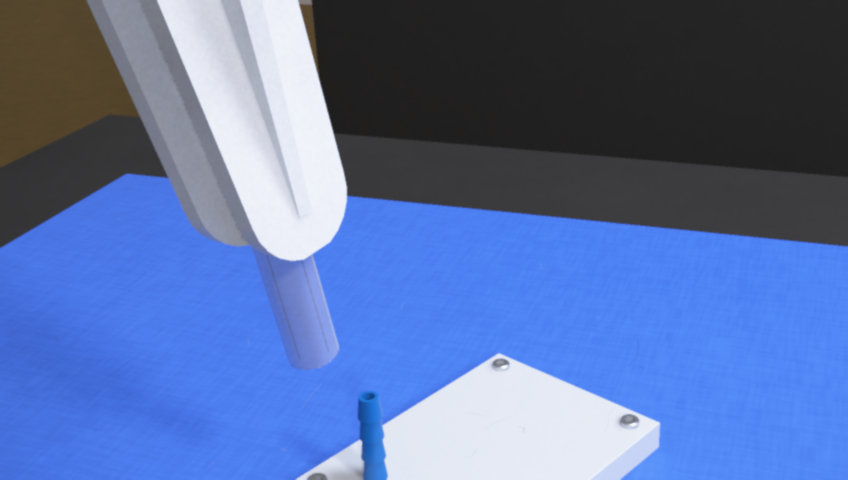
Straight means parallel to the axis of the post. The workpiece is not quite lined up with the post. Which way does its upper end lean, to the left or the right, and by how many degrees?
To the left, 8°

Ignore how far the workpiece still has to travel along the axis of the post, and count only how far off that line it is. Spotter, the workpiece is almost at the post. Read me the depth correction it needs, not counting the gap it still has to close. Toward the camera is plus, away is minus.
-13.0 mm

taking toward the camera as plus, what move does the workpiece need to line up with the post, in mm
-13.0 mm

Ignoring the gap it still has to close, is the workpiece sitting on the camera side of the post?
Yes

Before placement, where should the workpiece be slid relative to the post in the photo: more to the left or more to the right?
It should be slid more to the right.

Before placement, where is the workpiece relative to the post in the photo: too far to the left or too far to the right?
It's too far to the left.

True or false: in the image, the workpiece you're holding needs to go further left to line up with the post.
False

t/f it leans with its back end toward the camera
true
